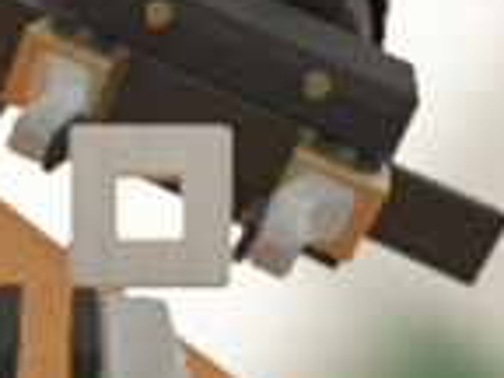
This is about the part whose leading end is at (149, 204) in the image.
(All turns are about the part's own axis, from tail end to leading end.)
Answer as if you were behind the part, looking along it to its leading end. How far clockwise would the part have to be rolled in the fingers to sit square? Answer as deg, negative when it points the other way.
-25
